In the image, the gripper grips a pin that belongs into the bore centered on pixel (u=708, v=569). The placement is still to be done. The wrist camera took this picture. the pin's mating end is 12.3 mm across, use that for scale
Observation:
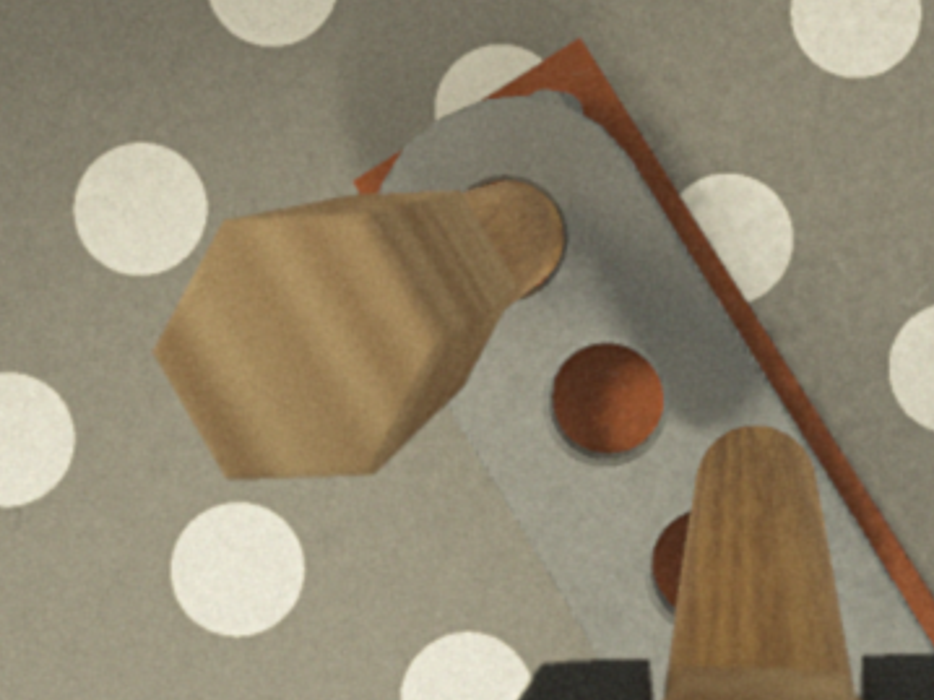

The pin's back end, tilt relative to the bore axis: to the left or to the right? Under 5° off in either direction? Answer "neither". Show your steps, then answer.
Tip at [755, 482]
30 mm back along its center line: [757, 592]
If it were straight, that would be at [762, 590]
The difference has a component of 4.3 px to the left
At about 12.71 px/mm, that's 4.3 / 12.71 = 0.3 mm
Its back end leans asin(0.3 / 30) = 1° that way, so its tip points to the right
Answer: neither

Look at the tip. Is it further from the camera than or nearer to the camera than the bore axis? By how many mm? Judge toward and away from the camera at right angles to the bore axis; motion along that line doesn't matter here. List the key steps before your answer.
Tip at [755, 482], bore at [708, 569]
Gap along the axis ≈ 10.0 mm
Pushed straight in, it lands at [754, 457]
Its miss has a component of 113.8 px nearer to the camera
Scale that way ≈ 9.39 px/mm
Offset = 113.8 / 9.39 = 12.1 mm
Answer: nearer, 12.1 mm
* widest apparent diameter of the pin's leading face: 93 px
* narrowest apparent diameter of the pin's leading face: 90 px
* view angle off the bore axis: 19°
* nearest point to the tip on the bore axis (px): [705, 604]
